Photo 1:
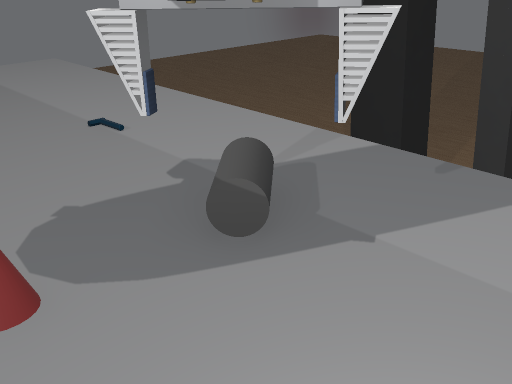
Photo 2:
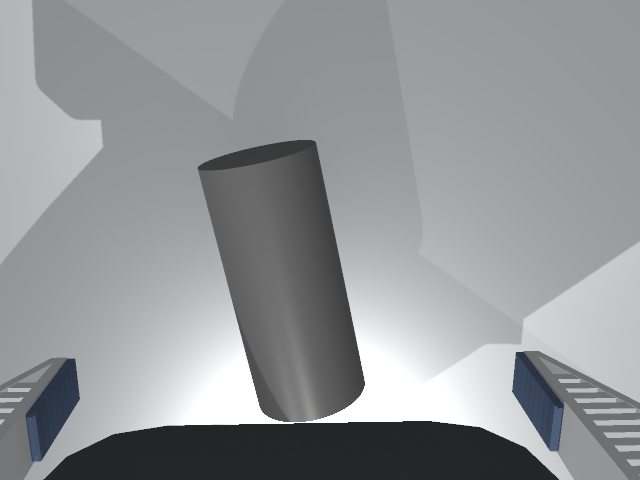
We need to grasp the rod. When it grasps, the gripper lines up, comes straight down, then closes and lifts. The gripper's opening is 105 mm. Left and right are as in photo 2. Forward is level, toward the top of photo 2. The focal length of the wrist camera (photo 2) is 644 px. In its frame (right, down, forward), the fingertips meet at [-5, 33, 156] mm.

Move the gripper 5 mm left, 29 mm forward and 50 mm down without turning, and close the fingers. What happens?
It's held firmly, and lifts cleanly.

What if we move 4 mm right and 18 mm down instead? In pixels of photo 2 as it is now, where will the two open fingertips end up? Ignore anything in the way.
[115, 345] and [506, 339]

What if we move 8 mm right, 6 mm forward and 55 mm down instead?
[156, 276] and [483, 272]

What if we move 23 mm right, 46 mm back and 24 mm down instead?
[198, 475] and [548, 468]
